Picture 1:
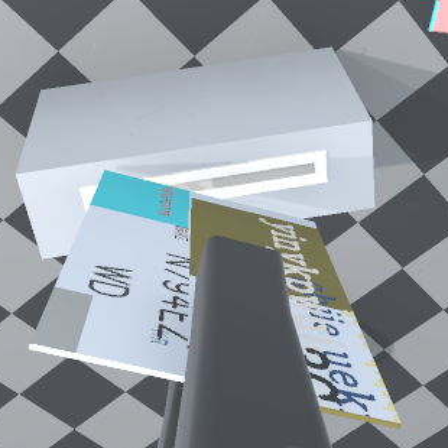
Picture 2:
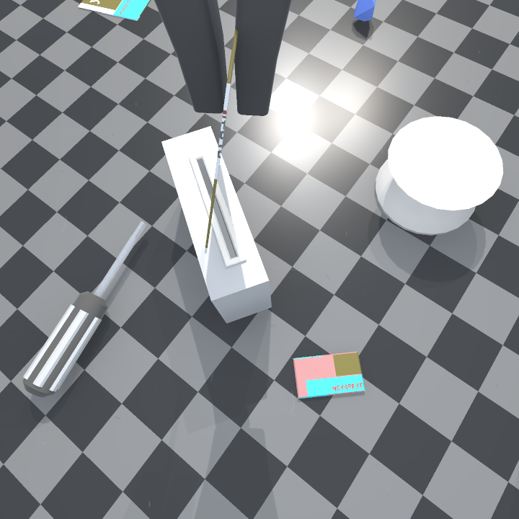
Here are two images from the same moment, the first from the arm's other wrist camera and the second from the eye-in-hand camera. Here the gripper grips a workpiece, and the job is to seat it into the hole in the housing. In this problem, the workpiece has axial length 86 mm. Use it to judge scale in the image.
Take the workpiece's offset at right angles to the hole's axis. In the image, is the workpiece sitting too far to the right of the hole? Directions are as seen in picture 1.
Yes
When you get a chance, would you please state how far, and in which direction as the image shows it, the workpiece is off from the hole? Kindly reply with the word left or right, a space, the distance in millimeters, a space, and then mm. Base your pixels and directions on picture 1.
right 1 mm
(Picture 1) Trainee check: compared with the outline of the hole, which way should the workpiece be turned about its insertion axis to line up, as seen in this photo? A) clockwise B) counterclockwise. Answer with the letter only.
B
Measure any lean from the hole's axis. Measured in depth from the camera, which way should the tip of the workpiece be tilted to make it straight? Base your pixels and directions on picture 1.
Toward the camera
